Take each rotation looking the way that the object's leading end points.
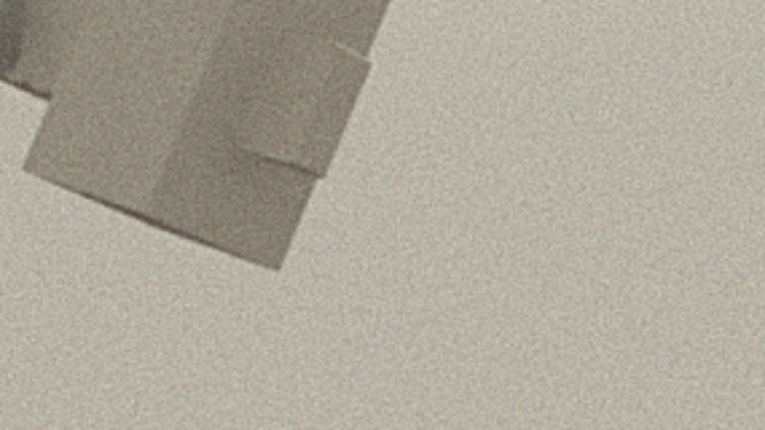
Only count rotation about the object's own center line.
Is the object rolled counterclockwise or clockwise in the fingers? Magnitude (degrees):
20° counterclockwise
